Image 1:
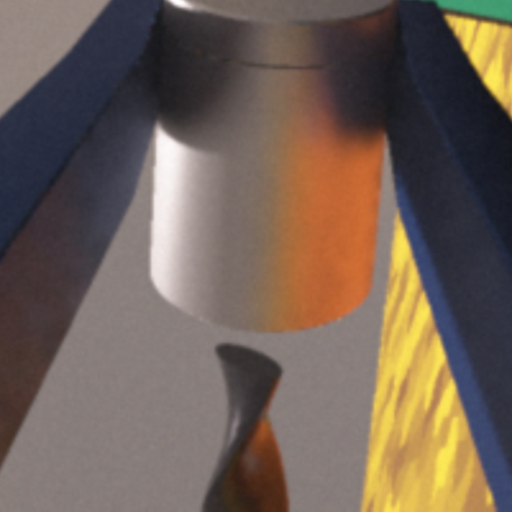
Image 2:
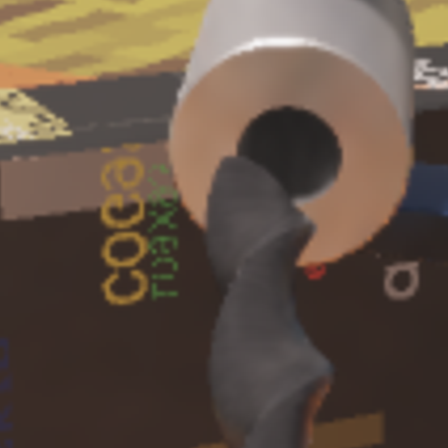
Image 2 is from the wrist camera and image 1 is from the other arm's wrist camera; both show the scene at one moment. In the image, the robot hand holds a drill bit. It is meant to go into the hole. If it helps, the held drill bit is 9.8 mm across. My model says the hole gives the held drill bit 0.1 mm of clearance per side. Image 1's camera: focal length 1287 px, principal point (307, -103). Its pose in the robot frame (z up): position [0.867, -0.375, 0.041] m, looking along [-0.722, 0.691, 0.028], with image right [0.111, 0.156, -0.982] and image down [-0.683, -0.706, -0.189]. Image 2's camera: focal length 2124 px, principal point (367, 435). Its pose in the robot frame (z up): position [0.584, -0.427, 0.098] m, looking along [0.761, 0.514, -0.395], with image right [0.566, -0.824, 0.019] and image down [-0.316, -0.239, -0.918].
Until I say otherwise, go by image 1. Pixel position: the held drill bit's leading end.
(248, 359)

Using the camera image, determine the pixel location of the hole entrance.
(261, 272)

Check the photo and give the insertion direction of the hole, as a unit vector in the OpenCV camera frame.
[0.07, -0.97, -0.23]

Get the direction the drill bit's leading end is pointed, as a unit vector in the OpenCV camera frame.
[0.02, -0.99, -0.11]

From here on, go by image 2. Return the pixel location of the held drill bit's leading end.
(258, 194)

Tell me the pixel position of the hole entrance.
(289, 156)

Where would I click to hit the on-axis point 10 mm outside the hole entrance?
(281, 198)

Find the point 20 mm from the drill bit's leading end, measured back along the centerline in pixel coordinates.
(267, 302)

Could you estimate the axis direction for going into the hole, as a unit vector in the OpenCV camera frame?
[0.03, -0.49, 0.87]

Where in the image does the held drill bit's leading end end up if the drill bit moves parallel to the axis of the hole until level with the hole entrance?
(267, 146)

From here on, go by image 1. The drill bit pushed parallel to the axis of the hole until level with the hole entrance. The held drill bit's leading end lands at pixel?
(254, 261)

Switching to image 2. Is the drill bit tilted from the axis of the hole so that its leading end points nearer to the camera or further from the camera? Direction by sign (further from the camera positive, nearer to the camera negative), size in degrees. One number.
-2.0

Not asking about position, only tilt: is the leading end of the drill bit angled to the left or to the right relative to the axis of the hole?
Left

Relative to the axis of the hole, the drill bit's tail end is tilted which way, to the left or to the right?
Right

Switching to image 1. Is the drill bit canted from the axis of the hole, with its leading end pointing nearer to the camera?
No

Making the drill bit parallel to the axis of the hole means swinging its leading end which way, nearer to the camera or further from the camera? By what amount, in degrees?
6.8° nearer

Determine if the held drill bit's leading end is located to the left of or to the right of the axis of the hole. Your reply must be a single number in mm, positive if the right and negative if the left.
-0.8

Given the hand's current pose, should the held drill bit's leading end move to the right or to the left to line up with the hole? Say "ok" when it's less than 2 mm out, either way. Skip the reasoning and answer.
ok
